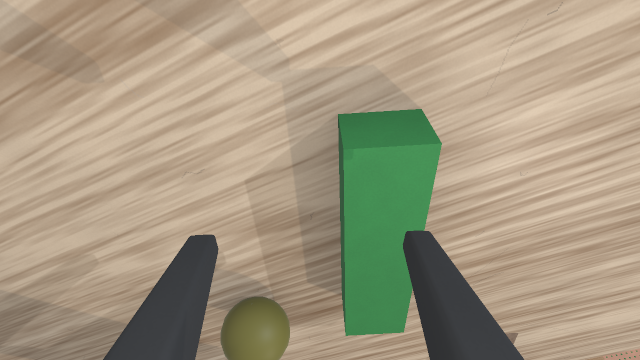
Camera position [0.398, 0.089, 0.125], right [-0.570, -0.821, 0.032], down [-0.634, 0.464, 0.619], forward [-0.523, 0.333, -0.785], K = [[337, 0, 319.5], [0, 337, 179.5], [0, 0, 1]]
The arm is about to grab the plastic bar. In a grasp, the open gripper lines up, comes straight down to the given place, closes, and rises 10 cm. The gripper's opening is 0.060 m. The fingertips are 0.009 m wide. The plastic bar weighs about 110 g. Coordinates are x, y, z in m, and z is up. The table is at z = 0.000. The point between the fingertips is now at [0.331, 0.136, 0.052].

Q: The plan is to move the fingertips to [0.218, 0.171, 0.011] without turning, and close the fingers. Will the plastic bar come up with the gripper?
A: Yes.

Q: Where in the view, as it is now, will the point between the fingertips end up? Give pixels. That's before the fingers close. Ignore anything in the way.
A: [369, 310]

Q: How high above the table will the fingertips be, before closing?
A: 0.011 m
